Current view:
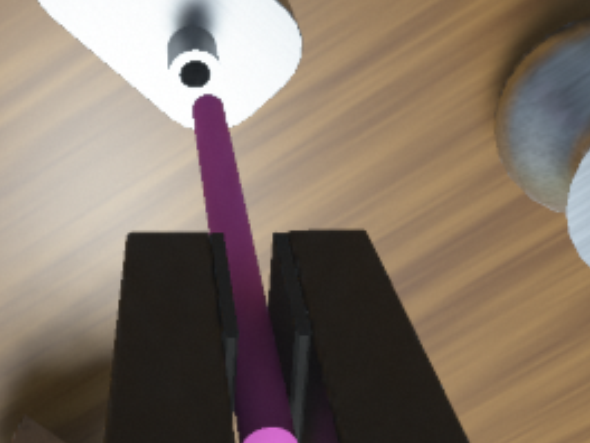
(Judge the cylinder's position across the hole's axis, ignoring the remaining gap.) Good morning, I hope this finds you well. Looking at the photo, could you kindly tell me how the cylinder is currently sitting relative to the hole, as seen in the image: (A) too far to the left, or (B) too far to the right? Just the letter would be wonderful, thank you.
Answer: B
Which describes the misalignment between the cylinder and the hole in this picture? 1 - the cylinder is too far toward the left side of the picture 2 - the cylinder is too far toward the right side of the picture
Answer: 2
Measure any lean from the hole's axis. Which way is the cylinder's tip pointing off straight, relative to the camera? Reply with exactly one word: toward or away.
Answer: away
